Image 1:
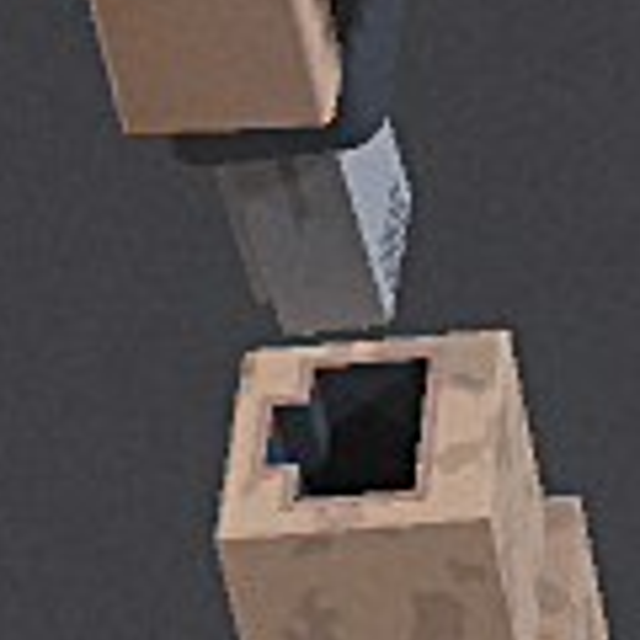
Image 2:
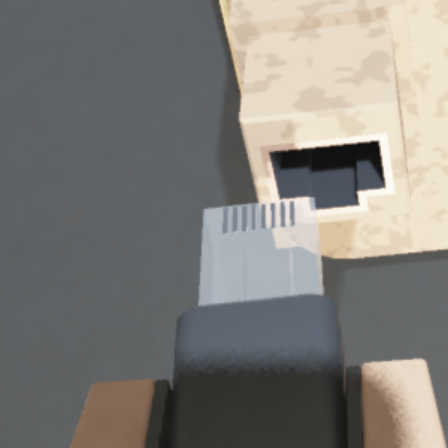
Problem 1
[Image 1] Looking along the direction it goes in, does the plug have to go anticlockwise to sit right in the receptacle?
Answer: Yes

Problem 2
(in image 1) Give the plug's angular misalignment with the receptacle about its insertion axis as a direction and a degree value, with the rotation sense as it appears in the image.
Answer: clockwise 2 deg

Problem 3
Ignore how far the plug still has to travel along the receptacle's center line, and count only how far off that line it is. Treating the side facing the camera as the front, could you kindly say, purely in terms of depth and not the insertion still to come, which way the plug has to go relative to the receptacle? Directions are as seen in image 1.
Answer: Toward the front

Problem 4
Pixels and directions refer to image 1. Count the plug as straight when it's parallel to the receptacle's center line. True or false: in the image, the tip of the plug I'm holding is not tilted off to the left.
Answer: True

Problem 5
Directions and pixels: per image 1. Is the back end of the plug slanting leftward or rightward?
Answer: It slants leftward.

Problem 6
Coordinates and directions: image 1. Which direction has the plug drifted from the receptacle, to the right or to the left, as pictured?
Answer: It has drifted to the right.

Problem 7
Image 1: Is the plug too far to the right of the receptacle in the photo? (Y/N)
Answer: Y

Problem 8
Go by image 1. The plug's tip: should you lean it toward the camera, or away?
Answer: toward

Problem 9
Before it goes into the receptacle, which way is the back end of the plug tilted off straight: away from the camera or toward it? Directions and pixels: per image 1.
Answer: The back end is tilted 2° toward the camera.
